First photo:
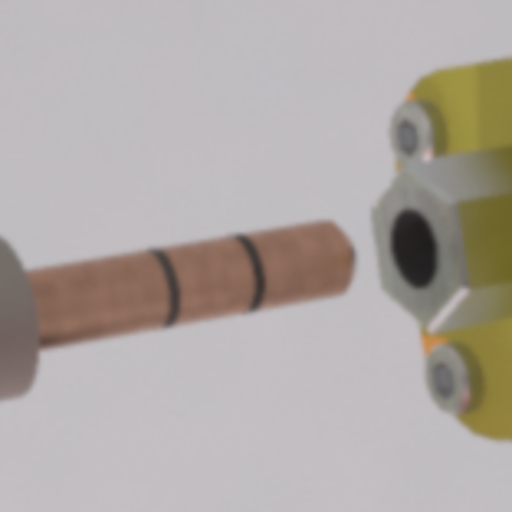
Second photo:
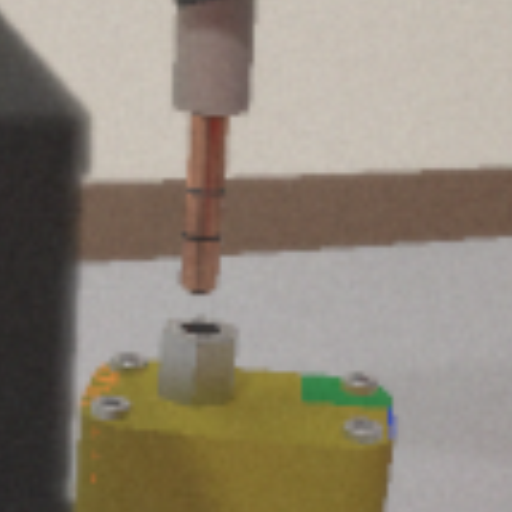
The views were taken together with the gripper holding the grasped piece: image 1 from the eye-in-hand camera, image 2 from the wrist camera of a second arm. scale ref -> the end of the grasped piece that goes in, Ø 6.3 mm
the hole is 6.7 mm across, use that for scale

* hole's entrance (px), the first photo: (414, 248)
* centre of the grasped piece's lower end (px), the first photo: (341, 256)
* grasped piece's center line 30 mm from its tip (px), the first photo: (3, 316)
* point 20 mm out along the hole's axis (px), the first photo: (198, 286)
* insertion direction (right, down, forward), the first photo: [0.92, -0.14, 0.36]
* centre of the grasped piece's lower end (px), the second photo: (198, 290)
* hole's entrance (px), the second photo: (200, 328)
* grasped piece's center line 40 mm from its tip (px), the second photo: (213, 45)
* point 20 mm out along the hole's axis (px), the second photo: (209, 210)
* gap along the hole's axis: 6 mm
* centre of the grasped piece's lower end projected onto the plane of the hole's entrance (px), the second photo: (195, 327)
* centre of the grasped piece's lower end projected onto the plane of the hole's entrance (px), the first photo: (408, 244)

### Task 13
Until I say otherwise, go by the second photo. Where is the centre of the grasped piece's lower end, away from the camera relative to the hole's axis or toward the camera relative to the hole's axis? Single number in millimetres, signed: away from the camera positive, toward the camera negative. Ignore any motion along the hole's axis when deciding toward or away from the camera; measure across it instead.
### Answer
0

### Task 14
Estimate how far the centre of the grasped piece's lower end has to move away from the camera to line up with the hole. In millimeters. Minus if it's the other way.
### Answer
0

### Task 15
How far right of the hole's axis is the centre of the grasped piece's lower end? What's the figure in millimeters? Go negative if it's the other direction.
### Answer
-1
